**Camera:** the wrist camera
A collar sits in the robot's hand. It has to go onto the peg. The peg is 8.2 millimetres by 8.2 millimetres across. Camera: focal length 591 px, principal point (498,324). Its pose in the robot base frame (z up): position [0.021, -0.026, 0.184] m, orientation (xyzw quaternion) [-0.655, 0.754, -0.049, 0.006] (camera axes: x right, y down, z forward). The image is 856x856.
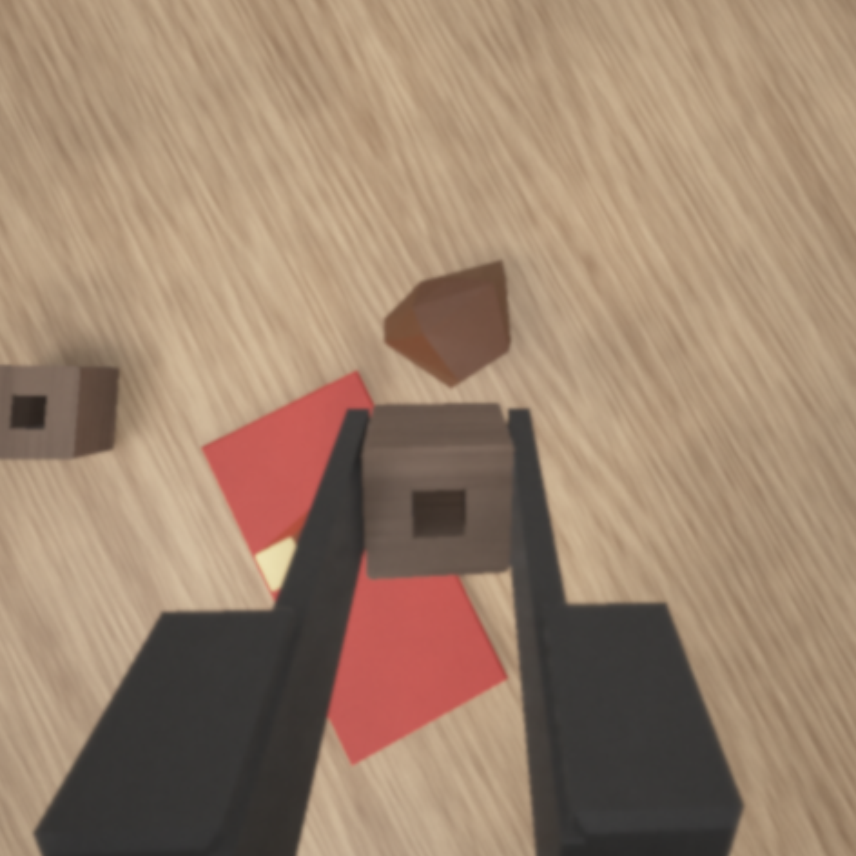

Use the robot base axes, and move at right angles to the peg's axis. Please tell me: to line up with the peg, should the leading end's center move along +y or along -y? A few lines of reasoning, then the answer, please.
Move right ≈ -33.0 mm, along [-0.14, -0.99, 0.00]
Move down in the image ≈ 22.8 mm, along [-0.99, 0.14, 0.00]
y: -33.0 × -0.99 + 22.8 × 0.14 = 35.9 mm
Answer: +y
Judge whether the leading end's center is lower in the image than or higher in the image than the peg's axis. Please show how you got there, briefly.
Leading end at (437,460), peg at (281,564)
Gap along the axis ≈ 10.7 mm
Pushed straight on, it lands at (439,453)
Its miss has a component of 108.8 px up in the image
Scale that way ≈ 4.78 px/mm
Offset = 108.8 / 4.78 = 22.8 mm
Answer: higher
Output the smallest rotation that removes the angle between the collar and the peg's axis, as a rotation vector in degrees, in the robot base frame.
[-1, 20, 0]
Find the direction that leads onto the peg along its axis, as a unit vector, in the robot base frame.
[0.00, 0.00, -1.00]
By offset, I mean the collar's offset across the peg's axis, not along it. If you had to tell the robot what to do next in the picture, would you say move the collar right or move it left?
I'd say move it left.
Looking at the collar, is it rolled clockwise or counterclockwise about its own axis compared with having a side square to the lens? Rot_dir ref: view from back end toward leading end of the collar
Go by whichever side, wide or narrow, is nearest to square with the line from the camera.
clockwise
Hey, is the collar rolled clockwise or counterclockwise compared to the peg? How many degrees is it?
clockwise, 27°
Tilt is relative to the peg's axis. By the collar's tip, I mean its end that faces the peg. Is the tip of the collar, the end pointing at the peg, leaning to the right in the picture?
No
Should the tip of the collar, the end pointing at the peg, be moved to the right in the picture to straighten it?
Yes
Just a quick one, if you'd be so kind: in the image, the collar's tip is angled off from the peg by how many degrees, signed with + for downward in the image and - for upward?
-20°
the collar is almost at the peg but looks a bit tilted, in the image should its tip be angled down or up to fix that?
its tip should be angled down.
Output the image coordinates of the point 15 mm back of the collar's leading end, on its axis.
(438,502)
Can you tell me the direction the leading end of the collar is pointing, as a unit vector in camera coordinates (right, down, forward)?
[-0.12, -0.26, 0.96]
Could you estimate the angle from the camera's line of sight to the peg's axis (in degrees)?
23°
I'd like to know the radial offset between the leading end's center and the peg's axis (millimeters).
40.1 mm
